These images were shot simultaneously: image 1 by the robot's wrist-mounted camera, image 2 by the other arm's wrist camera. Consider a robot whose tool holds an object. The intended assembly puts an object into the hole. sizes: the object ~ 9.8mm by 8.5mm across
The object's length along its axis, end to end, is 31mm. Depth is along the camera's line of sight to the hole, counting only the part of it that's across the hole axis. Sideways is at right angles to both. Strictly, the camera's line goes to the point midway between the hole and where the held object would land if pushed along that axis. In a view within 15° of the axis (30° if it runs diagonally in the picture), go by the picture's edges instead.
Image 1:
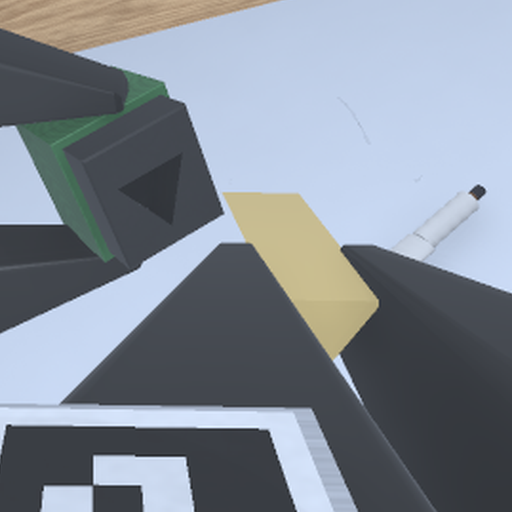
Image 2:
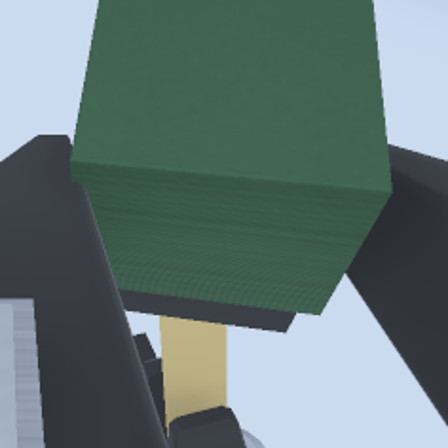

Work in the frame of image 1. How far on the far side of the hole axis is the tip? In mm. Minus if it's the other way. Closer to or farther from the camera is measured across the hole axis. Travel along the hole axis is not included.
0
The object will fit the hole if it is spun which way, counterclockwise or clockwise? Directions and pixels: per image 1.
counterclockwise
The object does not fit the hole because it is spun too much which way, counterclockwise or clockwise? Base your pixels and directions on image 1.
clockwise
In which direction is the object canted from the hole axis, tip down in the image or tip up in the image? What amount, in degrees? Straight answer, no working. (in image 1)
12.4 deg up
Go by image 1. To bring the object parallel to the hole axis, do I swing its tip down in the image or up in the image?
Down
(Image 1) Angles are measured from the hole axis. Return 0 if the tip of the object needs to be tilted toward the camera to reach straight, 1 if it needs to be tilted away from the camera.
0
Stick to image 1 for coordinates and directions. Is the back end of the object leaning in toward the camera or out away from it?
toward
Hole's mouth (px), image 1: [157, 189]
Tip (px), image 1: [257, 213]
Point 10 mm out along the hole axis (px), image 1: [186, 207]
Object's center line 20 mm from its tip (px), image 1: [294, 277]
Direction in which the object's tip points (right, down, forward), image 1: [0.01, -0.42, 0.91]
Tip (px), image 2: [195, 306]
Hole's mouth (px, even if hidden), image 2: [194, 247]
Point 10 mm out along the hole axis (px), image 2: [187, 282]
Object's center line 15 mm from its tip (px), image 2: [197, 372]
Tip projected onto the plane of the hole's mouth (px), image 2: [213, 224]
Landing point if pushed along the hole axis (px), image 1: [171, 168]
